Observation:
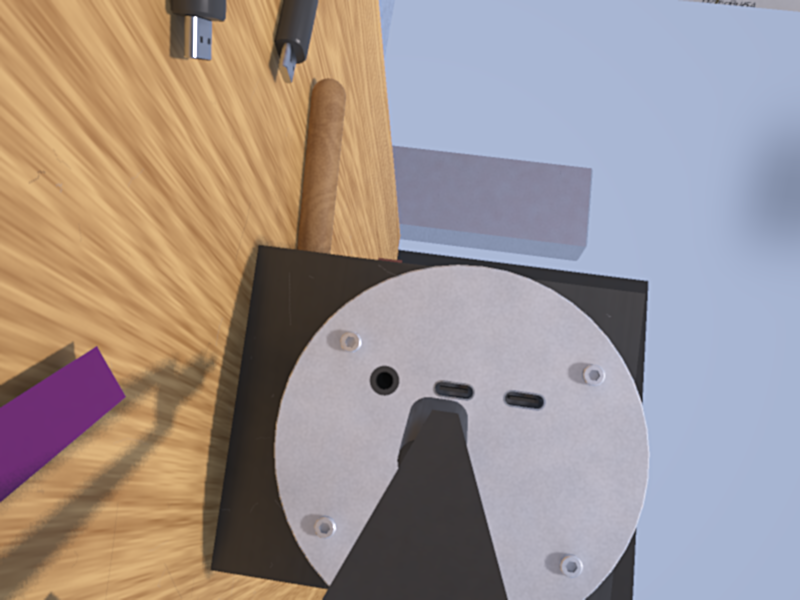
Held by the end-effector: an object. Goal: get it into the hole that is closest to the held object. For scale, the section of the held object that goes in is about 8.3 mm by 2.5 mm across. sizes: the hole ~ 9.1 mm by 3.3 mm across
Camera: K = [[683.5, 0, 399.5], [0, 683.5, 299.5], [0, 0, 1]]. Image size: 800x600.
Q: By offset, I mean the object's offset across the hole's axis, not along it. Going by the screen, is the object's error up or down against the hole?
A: The error is down on the screen.

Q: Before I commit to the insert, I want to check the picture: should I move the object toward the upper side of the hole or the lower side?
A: Move it toward the upper side in the picture.

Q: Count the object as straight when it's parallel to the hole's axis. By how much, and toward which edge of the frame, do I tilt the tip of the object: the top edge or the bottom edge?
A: 15° toward the bottom edge

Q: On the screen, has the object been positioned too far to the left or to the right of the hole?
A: It has been positioned too far to the left.
